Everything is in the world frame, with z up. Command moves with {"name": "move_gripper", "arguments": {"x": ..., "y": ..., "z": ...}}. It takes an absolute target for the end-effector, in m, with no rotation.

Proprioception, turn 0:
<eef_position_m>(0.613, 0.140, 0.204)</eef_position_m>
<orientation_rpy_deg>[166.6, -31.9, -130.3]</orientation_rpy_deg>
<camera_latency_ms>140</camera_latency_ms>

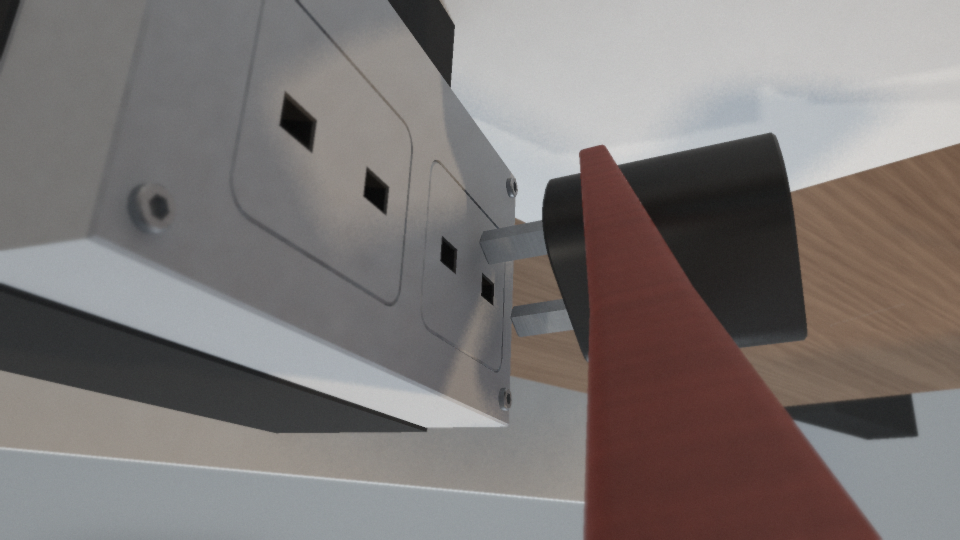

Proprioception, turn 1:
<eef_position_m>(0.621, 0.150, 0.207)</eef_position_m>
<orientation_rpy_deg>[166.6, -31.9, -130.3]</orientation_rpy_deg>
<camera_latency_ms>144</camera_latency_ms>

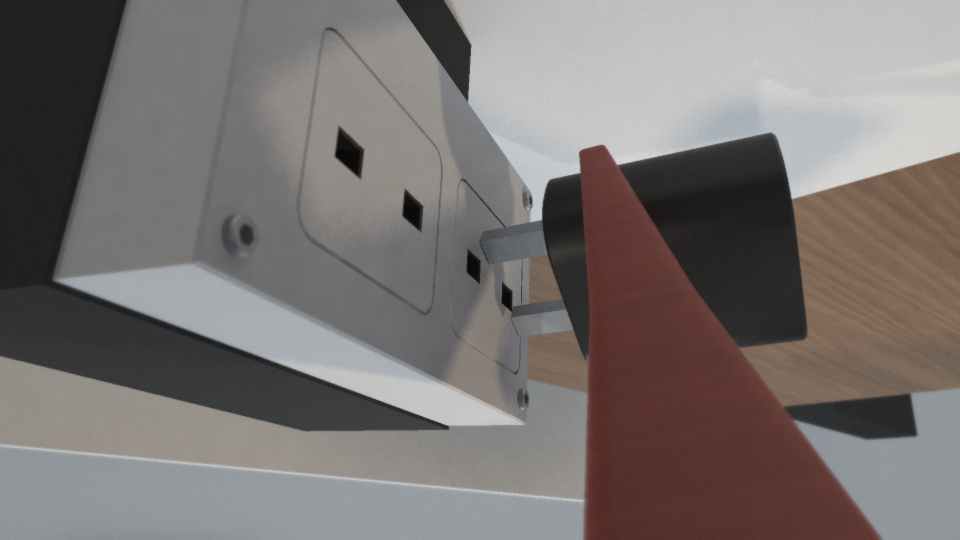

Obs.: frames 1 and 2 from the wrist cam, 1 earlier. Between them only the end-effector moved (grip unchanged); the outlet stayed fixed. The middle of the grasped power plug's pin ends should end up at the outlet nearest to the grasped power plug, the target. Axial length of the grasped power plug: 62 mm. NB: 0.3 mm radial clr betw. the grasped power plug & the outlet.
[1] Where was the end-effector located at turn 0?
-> (0.613, 0.140, 0.204)
